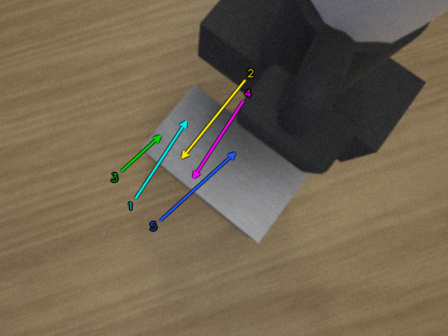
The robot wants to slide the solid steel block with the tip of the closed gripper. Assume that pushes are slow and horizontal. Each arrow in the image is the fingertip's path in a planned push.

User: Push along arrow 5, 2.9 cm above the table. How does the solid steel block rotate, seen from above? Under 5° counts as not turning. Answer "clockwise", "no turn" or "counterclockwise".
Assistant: no turn
